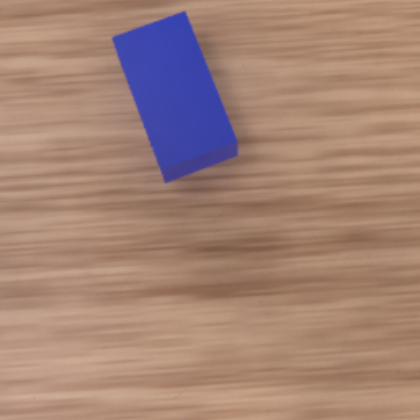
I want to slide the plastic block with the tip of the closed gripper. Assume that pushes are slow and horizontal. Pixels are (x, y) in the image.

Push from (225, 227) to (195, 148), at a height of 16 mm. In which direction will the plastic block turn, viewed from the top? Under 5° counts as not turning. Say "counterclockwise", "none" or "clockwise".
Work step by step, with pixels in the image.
In the image, it goes mostly up.
The center of mass is at (175, 96).
The push's line passes through the center of mass.
Pushing up, through the center of mass, slides it with almost no turn.
Answer: none
